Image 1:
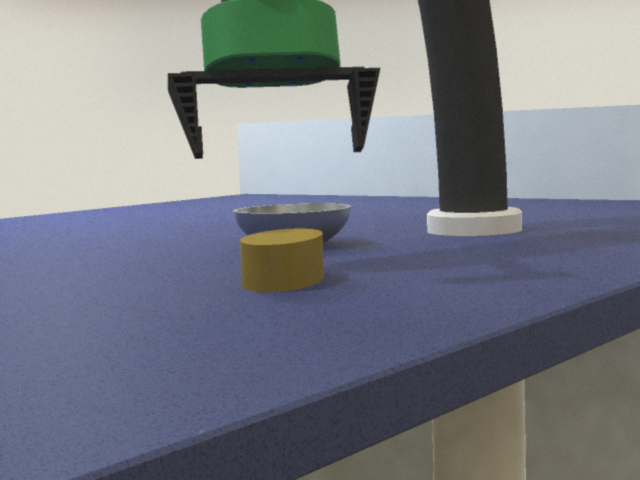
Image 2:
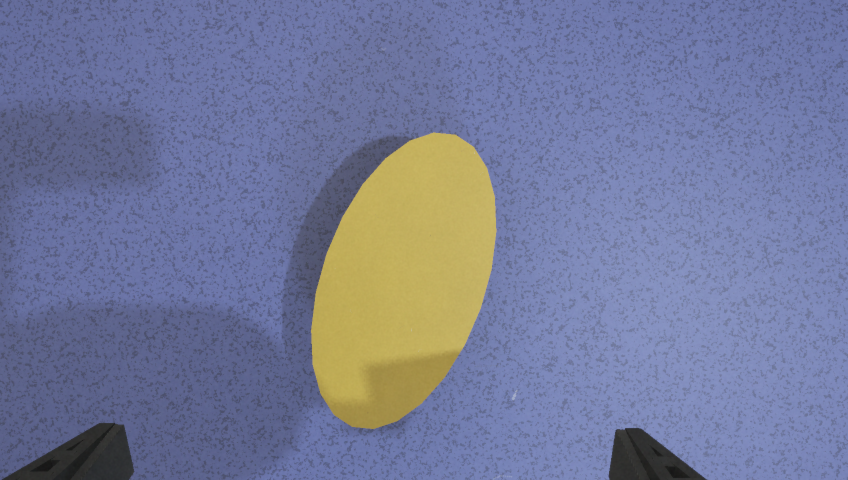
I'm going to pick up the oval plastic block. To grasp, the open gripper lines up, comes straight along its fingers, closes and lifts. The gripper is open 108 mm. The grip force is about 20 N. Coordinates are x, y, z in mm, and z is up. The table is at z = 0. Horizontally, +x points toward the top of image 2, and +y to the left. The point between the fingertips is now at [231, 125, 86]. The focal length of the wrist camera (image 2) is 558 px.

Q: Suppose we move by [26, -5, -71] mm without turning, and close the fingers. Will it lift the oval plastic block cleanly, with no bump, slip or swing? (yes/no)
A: yes

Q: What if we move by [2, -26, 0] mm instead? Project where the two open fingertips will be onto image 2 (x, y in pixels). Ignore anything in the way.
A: [245, 438] and [726, 443]

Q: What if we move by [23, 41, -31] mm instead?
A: [43, 322] and [426, 326]

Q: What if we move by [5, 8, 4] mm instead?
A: [82, 433] and [579, 438]

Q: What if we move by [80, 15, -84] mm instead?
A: [208, 150] and [497, 153]
